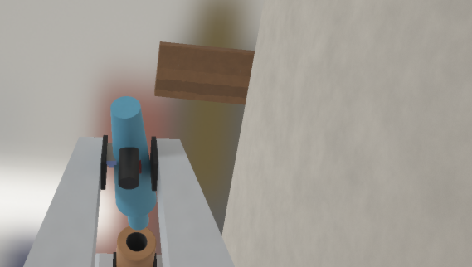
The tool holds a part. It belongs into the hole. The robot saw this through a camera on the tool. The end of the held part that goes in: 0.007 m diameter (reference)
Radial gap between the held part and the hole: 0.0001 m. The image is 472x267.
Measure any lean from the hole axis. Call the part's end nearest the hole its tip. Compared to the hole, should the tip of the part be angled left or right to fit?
Left.
